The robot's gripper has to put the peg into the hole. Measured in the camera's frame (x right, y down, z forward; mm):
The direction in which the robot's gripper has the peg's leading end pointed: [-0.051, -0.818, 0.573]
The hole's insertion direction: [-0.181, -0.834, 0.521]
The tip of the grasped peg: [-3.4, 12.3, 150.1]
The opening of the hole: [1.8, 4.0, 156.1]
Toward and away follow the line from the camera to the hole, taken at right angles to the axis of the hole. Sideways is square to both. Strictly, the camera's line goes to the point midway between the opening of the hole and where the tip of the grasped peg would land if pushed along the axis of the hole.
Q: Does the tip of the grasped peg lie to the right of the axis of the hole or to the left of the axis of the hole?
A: Left
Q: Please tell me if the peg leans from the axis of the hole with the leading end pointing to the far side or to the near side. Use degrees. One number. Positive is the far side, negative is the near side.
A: 4
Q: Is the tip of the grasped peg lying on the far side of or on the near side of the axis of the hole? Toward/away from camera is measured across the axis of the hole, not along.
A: Near side
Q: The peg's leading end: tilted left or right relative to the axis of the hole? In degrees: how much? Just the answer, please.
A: 7° right
